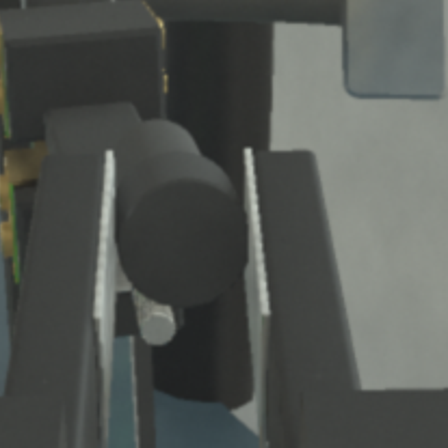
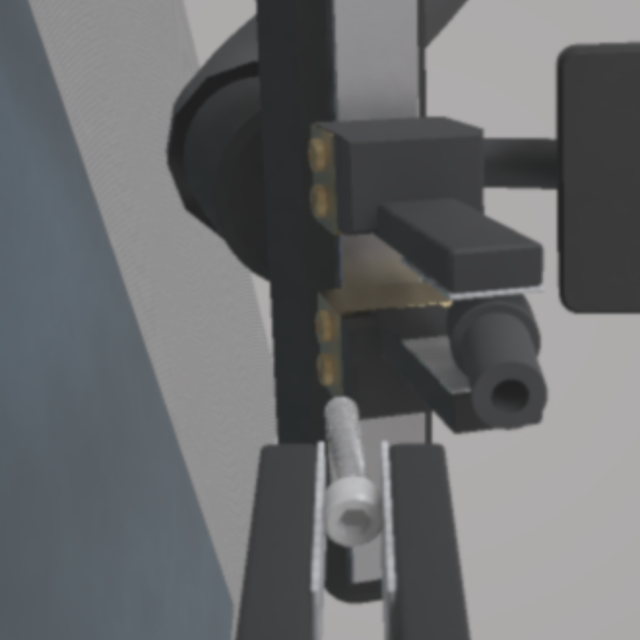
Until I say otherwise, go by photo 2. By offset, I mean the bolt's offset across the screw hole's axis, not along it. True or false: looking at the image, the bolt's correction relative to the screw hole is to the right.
True

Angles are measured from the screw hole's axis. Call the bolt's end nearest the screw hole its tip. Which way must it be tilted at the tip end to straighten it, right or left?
right

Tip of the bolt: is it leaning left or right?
Left.

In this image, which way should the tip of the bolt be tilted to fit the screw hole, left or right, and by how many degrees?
Right, 3.6 degrees
